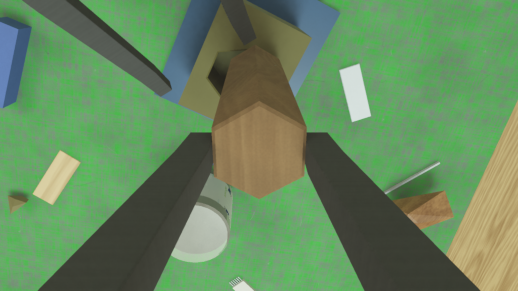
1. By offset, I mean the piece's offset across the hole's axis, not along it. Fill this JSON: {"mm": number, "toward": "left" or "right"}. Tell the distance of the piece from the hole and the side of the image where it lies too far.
{"mm": 14.0, "toward": "right"}
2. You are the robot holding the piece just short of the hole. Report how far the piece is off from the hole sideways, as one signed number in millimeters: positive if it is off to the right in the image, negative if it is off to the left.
+14.0 mm
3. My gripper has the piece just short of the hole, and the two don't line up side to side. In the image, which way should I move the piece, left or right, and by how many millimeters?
Left, 14.0 mm
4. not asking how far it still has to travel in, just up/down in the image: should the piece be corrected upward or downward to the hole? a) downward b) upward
a
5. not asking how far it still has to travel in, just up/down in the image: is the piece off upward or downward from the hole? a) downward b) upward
b
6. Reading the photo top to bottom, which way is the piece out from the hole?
Toward the top
